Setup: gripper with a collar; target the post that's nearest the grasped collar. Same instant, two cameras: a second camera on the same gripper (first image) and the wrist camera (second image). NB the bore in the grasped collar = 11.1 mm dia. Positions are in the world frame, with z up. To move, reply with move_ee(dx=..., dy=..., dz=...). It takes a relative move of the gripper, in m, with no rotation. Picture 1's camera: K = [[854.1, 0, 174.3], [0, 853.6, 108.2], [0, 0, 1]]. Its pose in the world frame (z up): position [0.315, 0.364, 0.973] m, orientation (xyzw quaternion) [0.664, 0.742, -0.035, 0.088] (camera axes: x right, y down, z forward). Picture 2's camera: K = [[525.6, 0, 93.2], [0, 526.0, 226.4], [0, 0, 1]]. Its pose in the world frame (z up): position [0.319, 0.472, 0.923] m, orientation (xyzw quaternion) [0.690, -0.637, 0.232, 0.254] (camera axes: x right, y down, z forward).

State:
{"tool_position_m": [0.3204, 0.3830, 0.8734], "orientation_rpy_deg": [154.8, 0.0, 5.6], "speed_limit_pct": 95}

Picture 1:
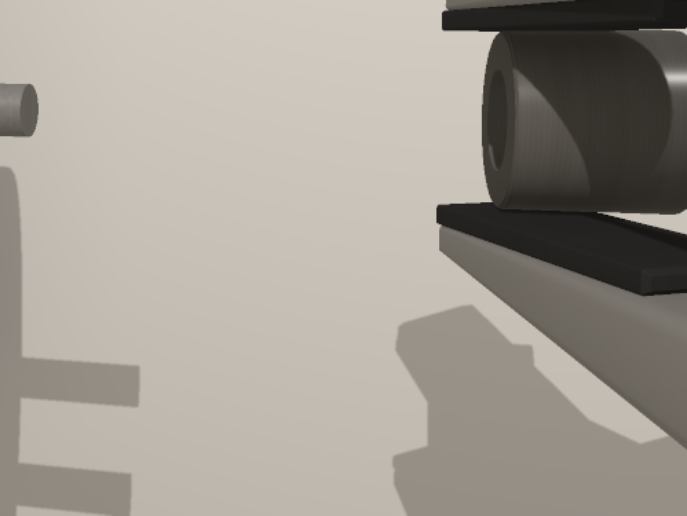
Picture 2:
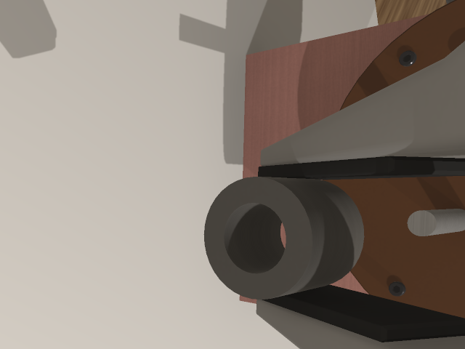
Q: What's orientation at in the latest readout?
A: [154.8, 0.0, 5.6]
